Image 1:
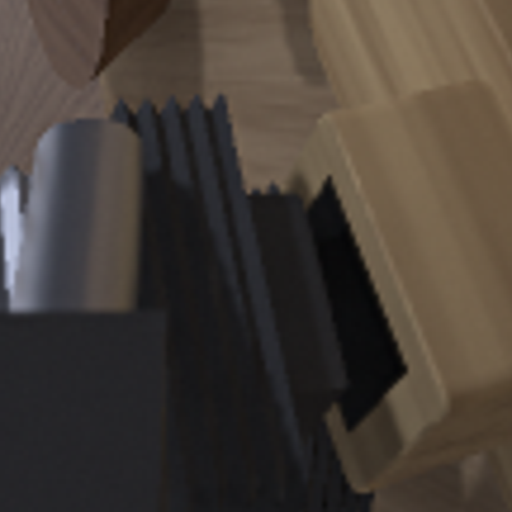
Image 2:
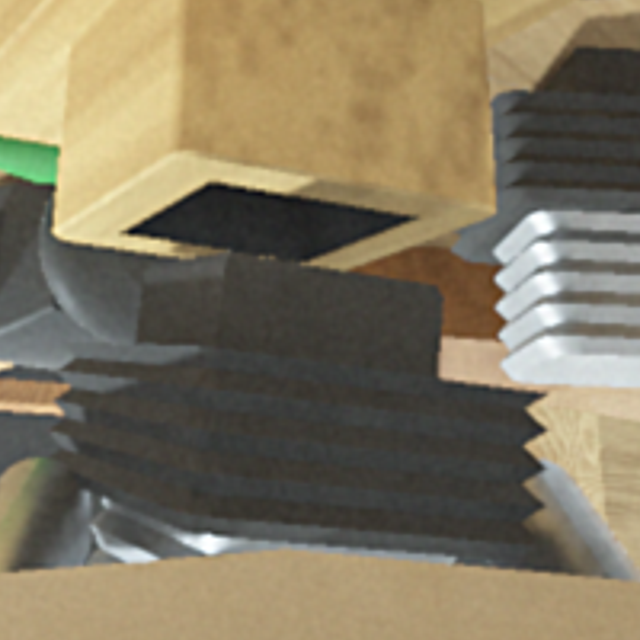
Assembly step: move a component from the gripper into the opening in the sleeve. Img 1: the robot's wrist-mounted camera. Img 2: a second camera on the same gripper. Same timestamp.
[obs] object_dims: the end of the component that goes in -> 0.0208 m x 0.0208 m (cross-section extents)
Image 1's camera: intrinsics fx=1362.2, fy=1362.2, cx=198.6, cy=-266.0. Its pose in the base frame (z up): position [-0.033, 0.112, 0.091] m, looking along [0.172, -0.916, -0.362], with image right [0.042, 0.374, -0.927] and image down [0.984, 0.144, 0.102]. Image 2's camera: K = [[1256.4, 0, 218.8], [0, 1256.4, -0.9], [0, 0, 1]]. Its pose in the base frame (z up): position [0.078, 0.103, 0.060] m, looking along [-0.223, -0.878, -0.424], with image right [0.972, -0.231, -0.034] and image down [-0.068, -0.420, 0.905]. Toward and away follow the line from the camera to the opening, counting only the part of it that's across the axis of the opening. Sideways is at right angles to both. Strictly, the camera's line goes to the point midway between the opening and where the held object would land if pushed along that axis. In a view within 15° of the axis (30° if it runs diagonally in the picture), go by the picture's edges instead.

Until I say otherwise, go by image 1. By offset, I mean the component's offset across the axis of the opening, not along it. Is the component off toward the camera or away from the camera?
away from the camera

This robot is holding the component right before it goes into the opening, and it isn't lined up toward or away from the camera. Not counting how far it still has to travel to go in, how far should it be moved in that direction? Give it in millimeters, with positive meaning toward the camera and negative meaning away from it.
+2.3 mm

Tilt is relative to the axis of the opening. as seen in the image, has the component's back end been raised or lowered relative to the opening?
it's been raised.

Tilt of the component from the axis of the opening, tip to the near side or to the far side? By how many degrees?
Near side, 1°

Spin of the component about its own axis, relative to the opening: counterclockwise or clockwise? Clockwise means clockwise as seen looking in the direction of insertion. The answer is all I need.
Counterclockwise

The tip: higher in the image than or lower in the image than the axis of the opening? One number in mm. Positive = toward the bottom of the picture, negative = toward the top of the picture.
0.9

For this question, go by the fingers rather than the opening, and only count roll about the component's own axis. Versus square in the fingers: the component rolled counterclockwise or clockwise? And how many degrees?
Clockwise, 25°

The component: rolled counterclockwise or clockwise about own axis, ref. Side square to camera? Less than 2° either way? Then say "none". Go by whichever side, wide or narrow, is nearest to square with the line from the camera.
Counterclockwise
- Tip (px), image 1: (299, 326)
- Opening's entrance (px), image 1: (339, 305)
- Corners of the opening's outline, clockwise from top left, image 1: (329, 173), (408, 371), (348, 435), (281, 251)
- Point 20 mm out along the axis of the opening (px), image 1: (167, 354)
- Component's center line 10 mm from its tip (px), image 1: (212, 335)
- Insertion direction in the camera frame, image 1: [0.93, -0.10, 0.36]
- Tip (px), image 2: (287, 273)
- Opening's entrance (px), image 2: (263, 226)
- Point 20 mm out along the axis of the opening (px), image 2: (259, 453)
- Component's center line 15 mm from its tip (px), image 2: (270, 444)
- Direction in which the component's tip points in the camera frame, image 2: [0.12, -0.95, 0.30]
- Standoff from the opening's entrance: 4.2 mm
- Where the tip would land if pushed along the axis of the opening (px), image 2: (288, 229)
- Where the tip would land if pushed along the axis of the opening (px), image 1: (333, 316)

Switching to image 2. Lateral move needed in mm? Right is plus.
-2.3 mm

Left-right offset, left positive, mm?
-2.3 mm

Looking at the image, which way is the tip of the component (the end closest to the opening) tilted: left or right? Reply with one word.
right

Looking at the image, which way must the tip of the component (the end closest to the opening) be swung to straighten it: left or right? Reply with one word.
left
